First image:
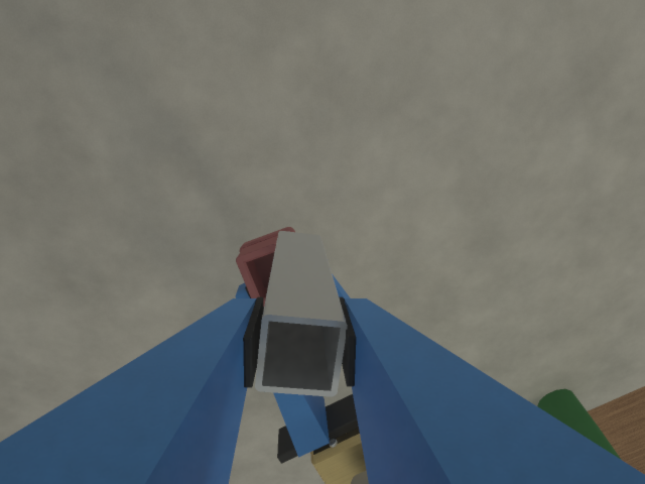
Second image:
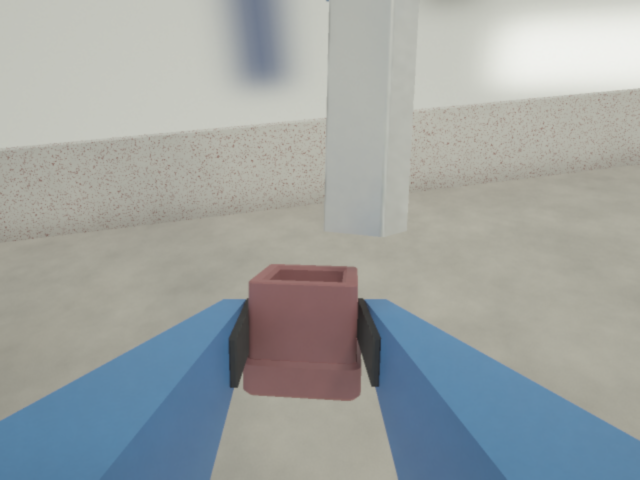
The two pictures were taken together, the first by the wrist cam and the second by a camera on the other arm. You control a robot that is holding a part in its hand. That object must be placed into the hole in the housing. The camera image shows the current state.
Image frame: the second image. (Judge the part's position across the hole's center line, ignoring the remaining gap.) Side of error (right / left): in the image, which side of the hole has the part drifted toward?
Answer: Right
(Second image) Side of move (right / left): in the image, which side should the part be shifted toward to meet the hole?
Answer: Left
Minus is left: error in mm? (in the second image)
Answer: 17.2 mm
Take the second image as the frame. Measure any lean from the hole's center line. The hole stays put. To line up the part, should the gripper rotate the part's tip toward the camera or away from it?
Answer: Rotate the tip 2.4° toward the camera.
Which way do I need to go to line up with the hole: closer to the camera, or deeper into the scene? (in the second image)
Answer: Closer to the camera.
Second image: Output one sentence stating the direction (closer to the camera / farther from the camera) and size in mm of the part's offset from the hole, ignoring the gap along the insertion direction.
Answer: The part is 7.7 mm farther from the camera.
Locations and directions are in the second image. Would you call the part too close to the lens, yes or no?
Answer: No
